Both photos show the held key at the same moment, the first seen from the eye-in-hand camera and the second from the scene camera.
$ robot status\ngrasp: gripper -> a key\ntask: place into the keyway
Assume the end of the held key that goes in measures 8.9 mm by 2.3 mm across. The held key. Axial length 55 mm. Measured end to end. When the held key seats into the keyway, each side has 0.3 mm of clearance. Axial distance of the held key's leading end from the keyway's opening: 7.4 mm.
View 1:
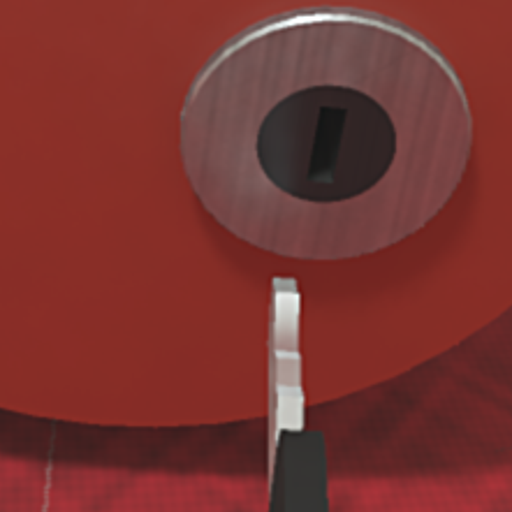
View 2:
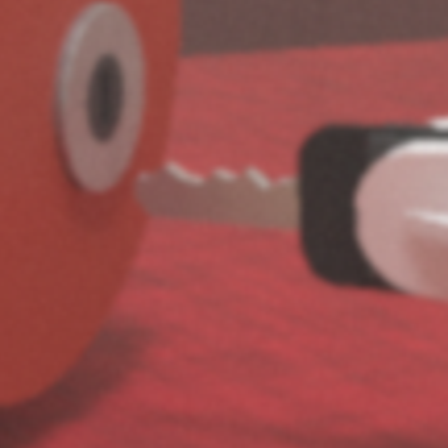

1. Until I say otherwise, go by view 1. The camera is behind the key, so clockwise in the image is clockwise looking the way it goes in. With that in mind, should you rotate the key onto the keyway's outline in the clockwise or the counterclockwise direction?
Rotate it in the clockwise direction.
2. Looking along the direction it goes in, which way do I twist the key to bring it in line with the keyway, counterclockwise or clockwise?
Twist it 3° clockwise.
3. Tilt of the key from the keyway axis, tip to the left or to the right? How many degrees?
right, 1°
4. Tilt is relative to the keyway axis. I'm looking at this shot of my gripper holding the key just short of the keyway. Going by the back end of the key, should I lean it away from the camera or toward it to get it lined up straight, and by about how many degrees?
Away from the camera, 2°
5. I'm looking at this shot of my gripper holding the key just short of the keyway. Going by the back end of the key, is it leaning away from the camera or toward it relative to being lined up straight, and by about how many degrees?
Toward the camera, 2°
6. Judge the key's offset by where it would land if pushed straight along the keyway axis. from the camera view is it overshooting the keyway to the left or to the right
to the left
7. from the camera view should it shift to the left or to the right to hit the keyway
to the right
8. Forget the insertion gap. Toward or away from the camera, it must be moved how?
Toward the camera
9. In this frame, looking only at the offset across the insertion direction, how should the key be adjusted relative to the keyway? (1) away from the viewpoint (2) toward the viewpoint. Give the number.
2
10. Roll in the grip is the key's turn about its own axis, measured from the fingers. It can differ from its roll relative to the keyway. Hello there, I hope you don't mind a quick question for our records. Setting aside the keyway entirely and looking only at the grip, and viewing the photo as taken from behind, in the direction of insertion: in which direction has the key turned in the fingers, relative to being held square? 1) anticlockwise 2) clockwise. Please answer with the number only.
2
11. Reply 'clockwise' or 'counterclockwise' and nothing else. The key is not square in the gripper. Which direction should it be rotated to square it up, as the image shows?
counterclockwise
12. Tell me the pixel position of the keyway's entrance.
[326, 144]
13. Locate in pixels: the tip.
[282, 289]
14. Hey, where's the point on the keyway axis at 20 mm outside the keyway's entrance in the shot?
[339, 267]
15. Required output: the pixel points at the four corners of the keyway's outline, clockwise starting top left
[320, 105], [347, 108], [332, 182], [306, 180]
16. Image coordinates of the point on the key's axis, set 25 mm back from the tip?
[286, 470]
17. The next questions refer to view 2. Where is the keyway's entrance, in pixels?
[105, 97]
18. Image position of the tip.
[137, 187]
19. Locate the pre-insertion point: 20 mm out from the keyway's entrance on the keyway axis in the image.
[214, 108]
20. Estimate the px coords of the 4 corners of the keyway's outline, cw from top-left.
[102, 70], [109, 68], [108, 125], [101, 127]
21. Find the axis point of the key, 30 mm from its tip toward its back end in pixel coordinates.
[304, 201]
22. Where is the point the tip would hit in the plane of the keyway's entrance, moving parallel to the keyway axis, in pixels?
[97, 182]
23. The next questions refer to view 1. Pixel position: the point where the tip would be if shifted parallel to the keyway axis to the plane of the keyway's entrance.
[280, 244]
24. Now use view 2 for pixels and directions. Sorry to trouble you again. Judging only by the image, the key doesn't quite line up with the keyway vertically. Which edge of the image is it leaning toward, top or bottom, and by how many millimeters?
Bottom, 14 mm
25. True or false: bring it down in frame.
False
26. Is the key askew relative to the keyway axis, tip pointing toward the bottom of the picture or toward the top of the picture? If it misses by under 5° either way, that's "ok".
ok
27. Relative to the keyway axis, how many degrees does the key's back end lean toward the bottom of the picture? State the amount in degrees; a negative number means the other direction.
-1
